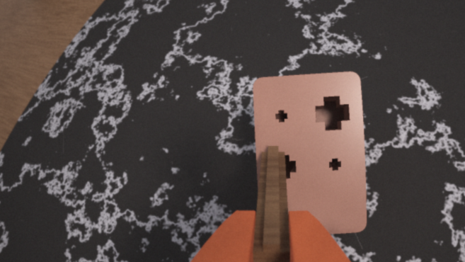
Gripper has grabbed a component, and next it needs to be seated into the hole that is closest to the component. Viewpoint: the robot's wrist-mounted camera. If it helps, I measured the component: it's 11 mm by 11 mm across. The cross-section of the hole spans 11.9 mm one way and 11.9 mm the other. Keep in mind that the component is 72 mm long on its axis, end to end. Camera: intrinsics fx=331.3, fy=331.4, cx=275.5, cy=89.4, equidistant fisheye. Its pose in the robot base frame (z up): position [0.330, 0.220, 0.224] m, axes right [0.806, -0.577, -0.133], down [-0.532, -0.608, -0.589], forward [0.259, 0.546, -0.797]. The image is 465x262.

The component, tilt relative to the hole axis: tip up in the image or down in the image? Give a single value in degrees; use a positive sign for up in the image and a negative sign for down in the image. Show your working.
Tip at [273, 156]
50 mm back along its center line: [272, 216]
If it were straight, that would be at [253, 170]
The difference has a component of 47.8 px down in the image
At about 2.78 px/mm, that's 47.8 / 2.78 = 17.2 mm
Its tail end leans asin(17.2 / 50) = 20° that way, so its tip points up in the image
Final answer: 20
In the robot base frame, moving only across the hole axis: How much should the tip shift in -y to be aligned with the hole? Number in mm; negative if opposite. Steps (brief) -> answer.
Move right ≈ 5.0 mm, along [0.77, -0.63, -0.03]
Move down in the image ≈ 5.5 mm, along [-0.56, -0.66, -0.50]
y: 5.0 × -0.63 + 5.5 × -0.66 = -6.8 mm
Final answer: 6.8
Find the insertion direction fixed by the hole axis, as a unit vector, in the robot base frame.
[0.30, 0.40, -0.86]
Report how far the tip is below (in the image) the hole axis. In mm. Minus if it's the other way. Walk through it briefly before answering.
Tip at [273, 156], hole at [283, 166]
Gap along the axis ≈ 2.3 mm
Pushed straight in, it lands at [273, 155]
Its miss has a component of 11.0 px up in the image
Scale that way ≈ 1.99 px/mm
Offset = 11.0 / 1.99 = 5.5 mm
Final answer: -5.5
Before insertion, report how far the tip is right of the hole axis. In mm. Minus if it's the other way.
-5.0
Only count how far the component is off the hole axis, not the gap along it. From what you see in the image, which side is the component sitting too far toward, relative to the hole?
The left
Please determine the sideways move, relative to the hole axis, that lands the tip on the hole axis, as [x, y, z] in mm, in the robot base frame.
[0.8, -6.8, -2.9]
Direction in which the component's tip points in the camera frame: [0.00, -0.24, 0.97]
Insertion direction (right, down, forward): [0.13, 0.10, 0.99]
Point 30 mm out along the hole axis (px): [276, 176]
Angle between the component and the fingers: 0°
